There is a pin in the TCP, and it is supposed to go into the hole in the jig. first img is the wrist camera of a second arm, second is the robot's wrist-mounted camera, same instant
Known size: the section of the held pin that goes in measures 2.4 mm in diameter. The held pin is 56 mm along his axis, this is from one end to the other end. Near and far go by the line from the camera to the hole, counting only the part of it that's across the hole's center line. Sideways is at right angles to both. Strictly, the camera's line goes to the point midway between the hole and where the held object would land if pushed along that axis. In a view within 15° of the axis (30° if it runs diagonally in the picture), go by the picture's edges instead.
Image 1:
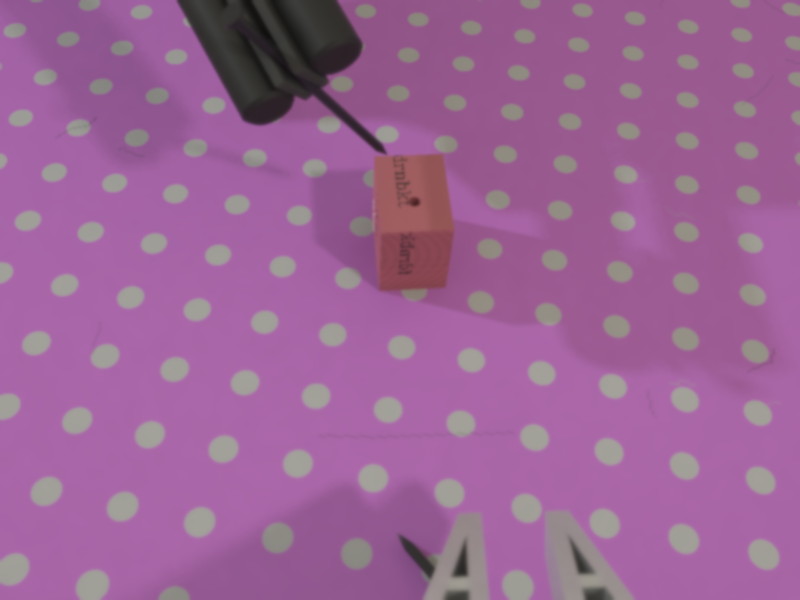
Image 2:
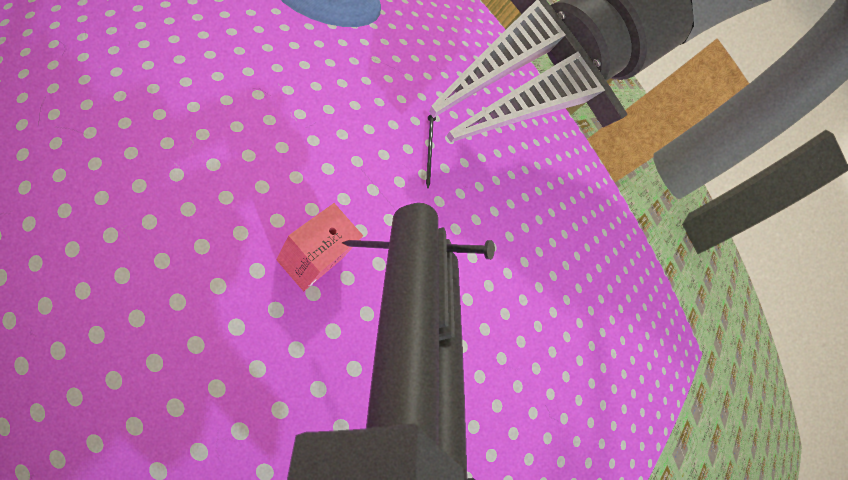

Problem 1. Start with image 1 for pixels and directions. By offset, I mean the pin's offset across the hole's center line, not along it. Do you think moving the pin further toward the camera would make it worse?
No
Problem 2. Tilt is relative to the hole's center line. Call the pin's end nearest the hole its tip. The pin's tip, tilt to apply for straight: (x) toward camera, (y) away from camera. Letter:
x
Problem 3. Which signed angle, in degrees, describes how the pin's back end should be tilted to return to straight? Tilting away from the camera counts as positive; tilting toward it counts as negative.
+12°
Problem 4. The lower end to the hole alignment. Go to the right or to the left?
right
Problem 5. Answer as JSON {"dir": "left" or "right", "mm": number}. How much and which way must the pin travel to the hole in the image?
{"dir": "right", "mm": 7.4}
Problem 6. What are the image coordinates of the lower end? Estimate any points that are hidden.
(386, 154)
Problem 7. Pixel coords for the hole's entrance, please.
(414, 201)
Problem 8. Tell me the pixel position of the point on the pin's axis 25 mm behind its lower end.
(326, 99)
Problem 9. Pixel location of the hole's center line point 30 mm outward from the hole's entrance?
(422, 112)
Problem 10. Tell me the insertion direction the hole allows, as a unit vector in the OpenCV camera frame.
[-0.04, 0.55, 0.83]
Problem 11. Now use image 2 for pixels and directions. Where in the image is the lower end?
(341, 242)
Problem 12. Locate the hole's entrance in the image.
(332, 231)
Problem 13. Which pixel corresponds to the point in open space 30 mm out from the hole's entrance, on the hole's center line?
(362, 192)
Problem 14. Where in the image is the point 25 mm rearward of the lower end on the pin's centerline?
(398, 245)
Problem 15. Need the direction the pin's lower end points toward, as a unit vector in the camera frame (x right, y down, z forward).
[-0.84, -0.01, 0.55]
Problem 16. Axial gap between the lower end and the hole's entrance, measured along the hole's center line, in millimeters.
10.2 mm
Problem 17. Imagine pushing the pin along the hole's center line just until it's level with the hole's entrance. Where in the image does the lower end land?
(332, 253)
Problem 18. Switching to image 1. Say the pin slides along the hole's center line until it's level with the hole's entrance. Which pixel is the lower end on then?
(385, 182)
